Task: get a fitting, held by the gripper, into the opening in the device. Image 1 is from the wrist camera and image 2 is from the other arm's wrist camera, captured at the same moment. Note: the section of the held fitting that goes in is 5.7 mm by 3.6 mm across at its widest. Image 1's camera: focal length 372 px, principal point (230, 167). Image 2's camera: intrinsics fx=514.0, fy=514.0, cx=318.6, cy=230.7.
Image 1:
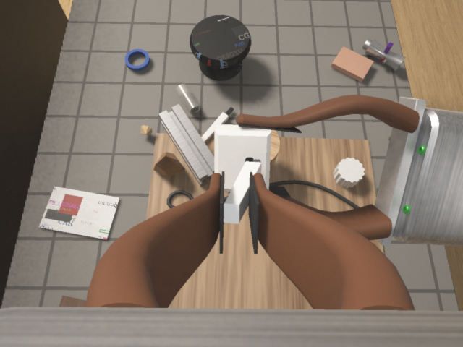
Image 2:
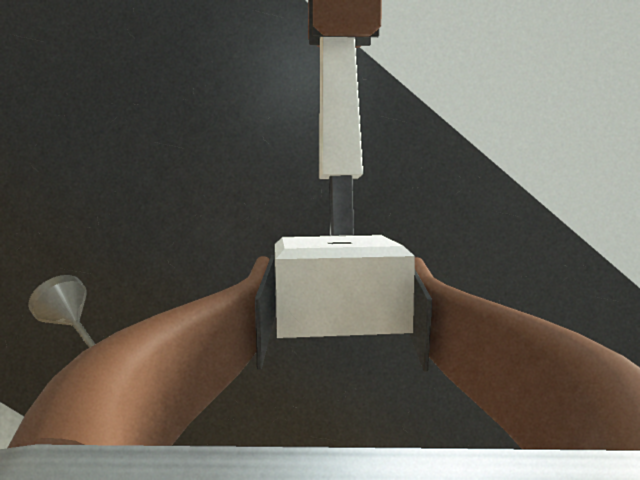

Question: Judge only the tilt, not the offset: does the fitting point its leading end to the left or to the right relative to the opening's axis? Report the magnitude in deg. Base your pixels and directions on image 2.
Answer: Right, 1°
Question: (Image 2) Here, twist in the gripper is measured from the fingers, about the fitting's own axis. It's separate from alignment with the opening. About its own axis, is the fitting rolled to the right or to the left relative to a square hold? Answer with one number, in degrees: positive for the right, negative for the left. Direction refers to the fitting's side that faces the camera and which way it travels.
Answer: 0
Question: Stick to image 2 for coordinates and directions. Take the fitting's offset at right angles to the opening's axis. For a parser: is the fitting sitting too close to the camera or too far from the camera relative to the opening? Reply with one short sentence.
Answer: It is too close to the camera.
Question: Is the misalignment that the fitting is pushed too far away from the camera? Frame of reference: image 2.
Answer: No
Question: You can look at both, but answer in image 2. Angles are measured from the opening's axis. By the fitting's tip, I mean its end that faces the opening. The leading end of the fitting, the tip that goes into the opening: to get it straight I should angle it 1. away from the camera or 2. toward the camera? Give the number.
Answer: 1
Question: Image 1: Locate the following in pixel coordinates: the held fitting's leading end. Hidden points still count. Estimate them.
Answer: (257, 164)
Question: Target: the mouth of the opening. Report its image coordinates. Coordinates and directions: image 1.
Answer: (249, 163)
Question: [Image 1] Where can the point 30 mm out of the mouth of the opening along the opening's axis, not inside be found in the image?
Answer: (248, 180)
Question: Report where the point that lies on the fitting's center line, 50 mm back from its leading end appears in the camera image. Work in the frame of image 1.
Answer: (240, 196)
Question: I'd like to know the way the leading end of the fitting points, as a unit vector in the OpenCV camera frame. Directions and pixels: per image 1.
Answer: [0.20, -0.25, 0.95]
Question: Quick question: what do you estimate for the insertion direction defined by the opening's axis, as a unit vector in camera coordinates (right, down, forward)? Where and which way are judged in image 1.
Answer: [0.06, -0.26, 0.96]
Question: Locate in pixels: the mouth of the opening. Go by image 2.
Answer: (339, 243)
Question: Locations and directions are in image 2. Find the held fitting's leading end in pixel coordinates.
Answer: (342, 235)
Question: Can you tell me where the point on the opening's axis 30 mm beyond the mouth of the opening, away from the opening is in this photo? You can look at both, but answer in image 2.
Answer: (339, 125)
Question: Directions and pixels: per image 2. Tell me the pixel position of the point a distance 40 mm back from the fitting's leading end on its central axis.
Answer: (338, 79)
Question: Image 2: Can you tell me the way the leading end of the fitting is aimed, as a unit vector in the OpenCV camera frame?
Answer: [0.02, 1.00, -0.05]
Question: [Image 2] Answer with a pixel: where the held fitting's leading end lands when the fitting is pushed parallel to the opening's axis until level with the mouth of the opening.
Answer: (342, 244)
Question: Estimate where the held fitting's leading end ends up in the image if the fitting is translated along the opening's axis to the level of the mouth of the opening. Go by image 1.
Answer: (257, 163)
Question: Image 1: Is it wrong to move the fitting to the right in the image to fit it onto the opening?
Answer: Yes
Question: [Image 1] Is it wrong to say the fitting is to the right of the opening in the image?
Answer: No
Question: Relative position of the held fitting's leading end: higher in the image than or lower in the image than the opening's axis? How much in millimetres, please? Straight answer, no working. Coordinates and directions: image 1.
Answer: 0.0 mm
